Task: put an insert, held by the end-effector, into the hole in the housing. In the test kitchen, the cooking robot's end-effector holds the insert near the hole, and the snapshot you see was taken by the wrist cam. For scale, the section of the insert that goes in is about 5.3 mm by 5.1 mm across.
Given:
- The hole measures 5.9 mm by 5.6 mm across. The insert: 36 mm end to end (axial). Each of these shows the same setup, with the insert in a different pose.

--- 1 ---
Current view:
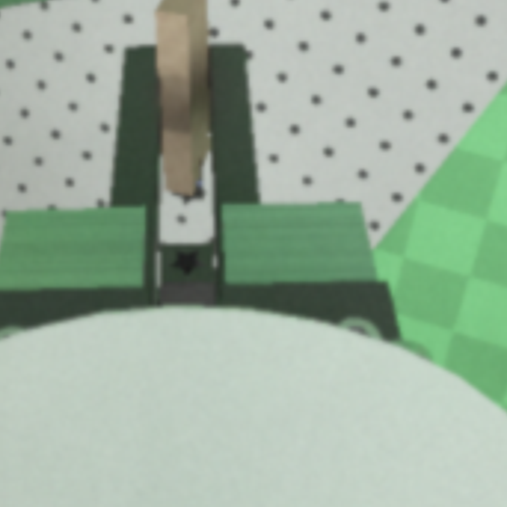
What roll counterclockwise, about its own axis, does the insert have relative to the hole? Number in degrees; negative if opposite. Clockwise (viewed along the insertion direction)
-16
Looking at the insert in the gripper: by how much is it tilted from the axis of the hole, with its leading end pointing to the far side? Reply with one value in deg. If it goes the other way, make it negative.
0
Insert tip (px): (188, 193)

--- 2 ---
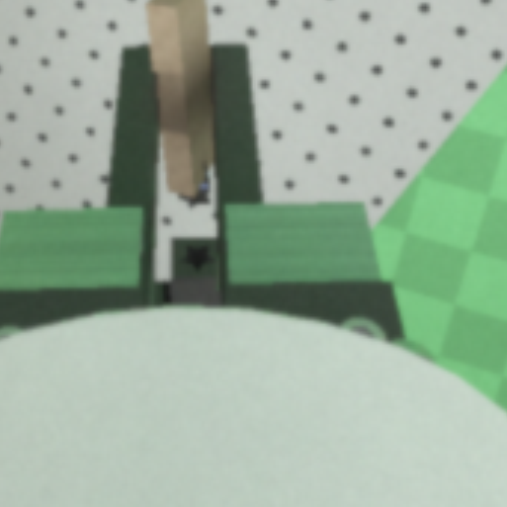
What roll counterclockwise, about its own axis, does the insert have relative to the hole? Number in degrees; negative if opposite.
-21
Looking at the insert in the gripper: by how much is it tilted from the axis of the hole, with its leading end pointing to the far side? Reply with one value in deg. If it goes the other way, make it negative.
-6
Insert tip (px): (195, 198)

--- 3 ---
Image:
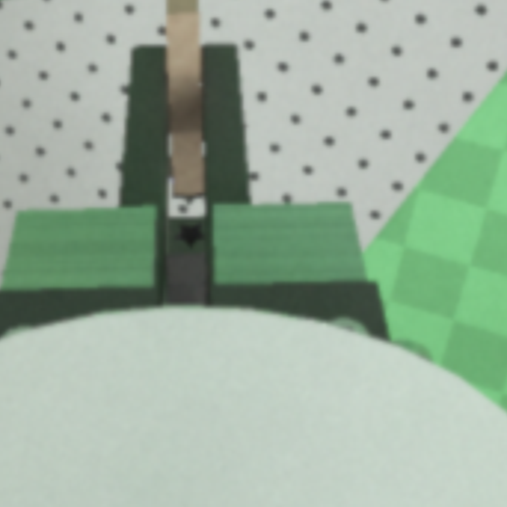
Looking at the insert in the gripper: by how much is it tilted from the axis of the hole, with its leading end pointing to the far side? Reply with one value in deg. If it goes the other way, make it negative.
0
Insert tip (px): (189, 193)

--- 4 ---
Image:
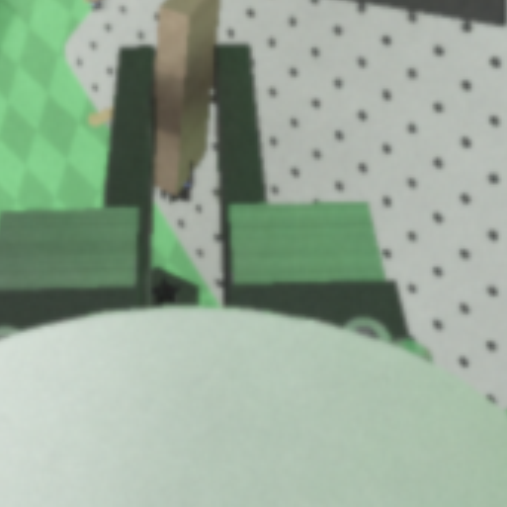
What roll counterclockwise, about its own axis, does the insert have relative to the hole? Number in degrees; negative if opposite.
2
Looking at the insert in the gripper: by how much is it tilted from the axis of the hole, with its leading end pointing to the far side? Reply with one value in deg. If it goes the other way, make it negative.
-2
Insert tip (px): (177, 193)

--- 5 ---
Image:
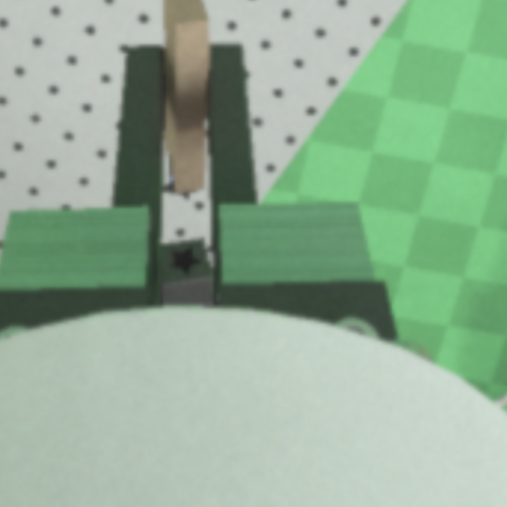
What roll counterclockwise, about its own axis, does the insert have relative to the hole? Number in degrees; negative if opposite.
0
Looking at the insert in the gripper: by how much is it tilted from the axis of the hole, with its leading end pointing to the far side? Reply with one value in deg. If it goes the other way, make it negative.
0
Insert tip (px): (184, 188)
